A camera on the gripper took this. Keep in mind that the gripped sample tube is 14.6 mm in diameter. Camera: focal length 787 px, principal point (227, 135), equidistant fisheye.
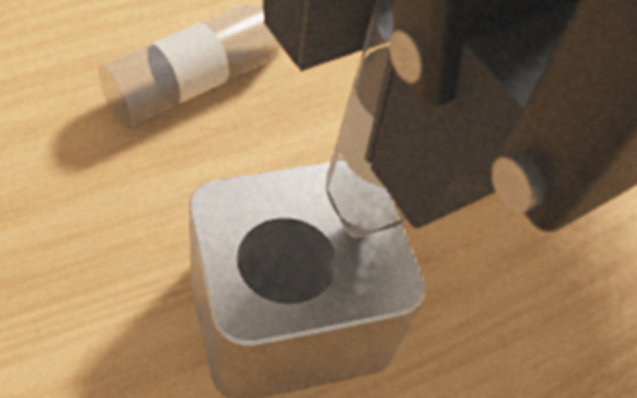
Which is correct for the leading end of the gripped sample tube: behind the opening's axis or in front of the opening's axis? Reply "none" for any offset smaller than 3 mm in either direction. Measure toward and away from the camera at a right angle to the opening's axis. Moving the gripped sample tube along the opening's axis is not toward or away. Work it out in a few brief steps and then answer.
Tip at (355, 228), opening at (287, 259)
Gap along the axis ≈ 0.3 mm
Pushed straight in, it lands at (355, 229)
Its miss has a component of 45.0 px away from the viewer
Scale that way ≈ 5.16 px/mm
Offset = 45.0 / 5.16 = 8.7 mm
Answer: Behind
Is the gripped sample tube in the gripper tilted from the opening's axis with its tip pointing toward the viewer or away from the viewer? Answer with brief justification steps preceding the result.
If it were straight, the gripped sample tube would be seen about 35° from end-on
It's seen about 30° from end-on
Its upper end leans 35 - 30 = 5° toward the viewer, so its tip points away from the viewer
Answer: Away
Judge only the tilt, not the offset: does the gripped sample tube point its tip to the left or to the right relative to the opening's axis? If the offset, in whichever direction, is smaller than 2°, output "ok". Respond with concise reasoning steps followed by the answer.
Tip at (355, 228)
10 mm back along its center line: (368, 197)
If it were straight, that would be at (365, 192)
The difference has a component of 3.2 px to the right
At about 6.42 px/mm, that's 3.2 / 6.42 = 0.5 mm
Its upper end leans asin(0.5 / 10) = 3° that way, so its tip points to the left
Answer: Left
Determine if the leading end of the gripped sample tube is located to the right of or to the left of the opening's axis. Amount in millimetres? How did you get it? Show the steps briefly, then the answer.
Tip at (355, 228), opening at (287, 259)
Gap along the axis ≈ 0.3 mm
Pushed straight in, it lands at (355, 229)
Its miss has a component of 59.7 px to the right
Scale that way ≈ 6.13 px/mm
Offset = 59.7 / 6.13 = 9.7 mm
Answer: 9.7 mm right
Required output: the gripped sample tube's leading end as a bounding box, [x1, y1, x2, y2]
[345, 218, 366, 237]
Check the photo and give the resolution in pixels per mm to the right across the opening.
6.2
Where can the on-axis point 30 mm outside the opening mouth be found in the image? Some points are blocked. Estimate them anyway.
(307, 140)
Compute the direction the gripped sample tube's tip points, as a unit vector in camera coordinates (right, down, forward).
[-0.05, 0.56, 0.82]
